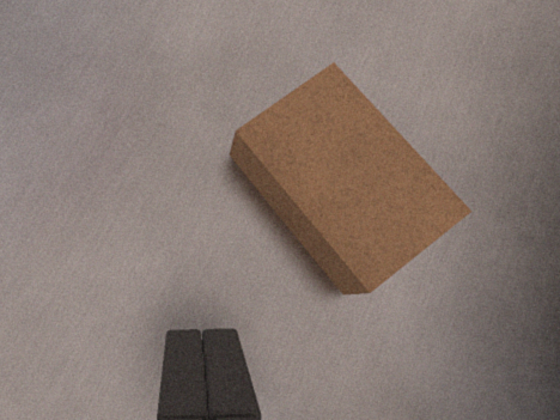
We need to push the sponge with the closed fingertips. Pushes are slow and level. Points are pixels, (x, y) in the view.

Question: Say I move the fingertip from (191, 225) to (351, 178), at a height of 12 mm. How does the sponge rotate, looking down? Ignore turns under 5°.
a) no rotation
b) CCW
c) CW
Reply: a
